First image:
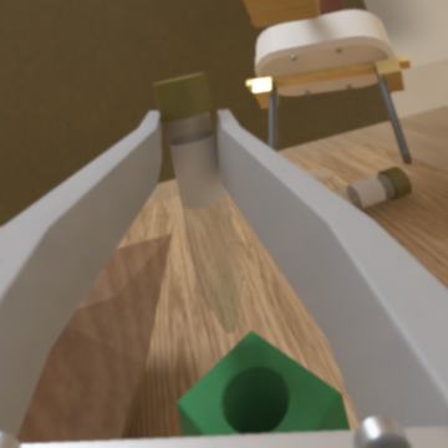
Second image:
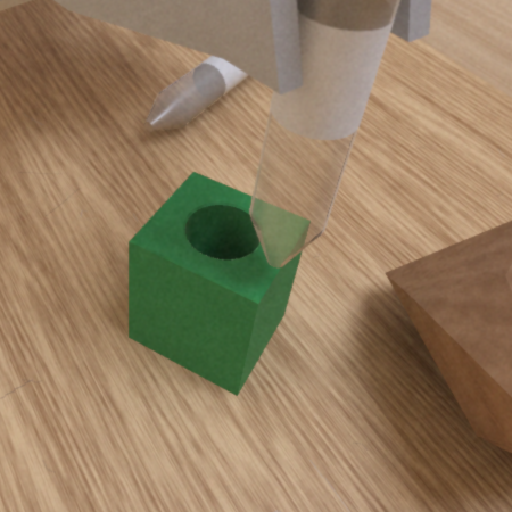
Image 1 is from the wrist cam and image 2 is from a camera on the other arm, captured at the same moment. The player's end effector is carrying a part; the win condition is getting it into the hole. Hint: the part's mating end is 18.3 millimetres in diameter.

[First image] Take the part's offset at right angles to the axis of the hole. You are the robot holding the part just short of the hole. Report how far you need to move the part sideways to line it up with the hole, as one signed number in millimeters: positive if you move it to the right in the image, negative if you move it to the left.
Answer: +3.5 mm
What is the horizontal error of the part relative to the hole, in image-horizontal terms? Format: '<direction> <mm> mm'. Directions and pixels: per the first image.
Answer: left 3.5 mm
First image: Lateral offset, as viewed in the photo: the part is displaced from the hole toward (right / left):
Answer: Left
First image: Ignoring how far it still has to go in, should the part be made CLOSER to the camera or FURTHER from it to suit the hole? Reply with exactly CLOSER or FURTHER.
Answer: CLOSER
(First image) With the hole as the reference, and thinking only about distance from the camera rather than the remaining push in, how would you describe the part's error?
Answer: Further from the camera than the target
